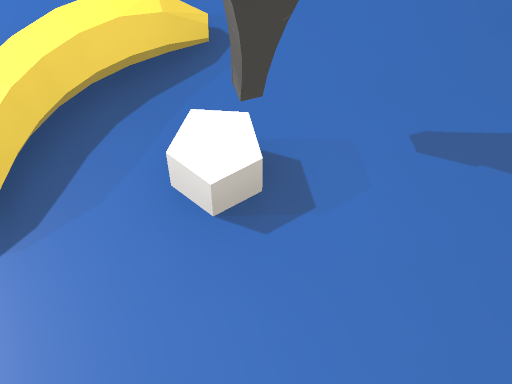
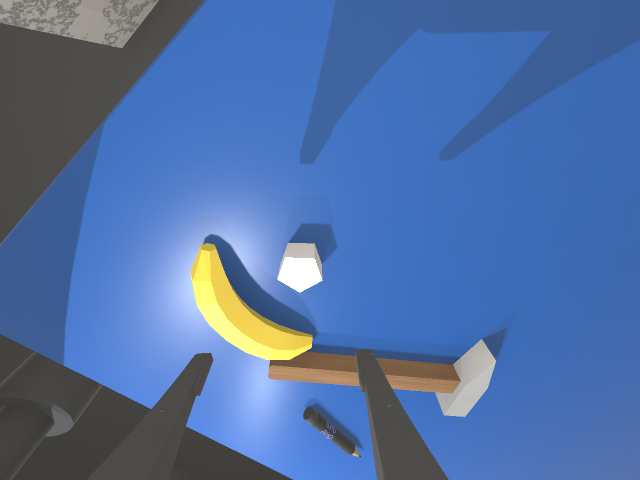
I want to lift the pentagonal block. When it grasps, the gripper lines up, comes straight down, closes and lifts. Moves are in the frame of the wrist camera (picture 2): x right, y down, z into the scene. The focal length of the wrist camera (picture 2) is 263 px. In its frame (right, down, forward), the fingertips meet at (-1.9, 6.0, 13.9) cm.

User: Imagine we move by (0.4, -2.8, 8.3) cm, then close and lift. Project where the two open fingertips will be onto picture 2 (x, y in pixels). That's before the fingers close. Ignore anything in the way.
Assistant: (258, 279) and (347, 276)

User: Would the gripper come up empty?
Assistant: Yes

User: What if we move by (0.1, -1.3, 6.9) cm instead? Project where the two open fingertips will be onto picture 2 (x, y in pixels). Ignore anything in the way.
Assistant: (249, 301) and (344, 298)

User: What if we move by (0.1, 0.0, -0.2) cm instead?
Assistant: (213, 357) and (358, 353)

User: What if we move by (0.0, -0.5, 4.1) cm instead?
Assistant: (237, 321) and (347, 319)

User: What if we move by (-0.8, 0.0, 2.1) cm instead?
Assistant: (214, 340) and (338, 337)
